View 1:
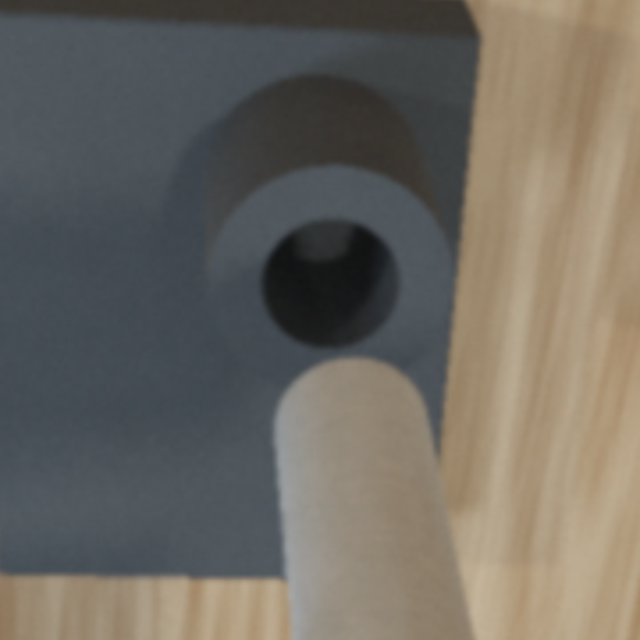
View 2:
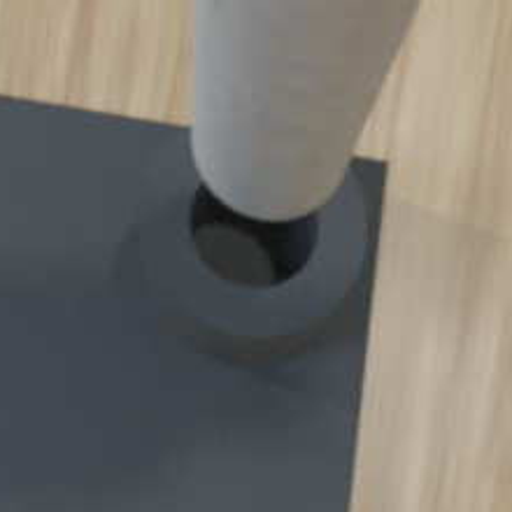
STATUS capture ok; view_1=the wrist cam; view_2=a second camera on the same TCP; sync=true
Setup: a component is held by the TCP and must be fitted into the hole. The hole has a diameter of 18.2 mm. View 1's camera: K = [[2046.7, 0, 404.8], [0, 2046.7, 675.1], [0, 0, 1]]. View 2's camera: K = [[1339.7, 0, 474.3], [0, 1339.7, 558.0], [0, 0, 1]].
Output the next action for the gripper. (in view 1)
It's lined up and straight, so guide it straight in.
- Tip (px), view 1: (351, 428)
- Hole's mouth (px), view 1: (331, 284)
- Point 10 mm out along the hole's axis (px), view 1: (336, 316)
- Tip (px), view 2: (271, 142)
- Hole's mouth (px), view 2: (254, 223)
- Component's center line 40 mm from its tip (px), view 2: (299, 10)
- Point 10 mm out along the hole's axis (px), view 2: (258, 207)
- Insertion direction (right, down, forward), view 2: [-0.21, -0.03, 0.98]
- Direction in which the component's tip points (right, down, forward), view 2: [-0.21, -0.03, 0.98]
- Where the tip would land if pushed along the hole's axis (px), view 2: (252, 221)
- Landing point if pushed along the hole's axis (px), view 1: (328, 283)
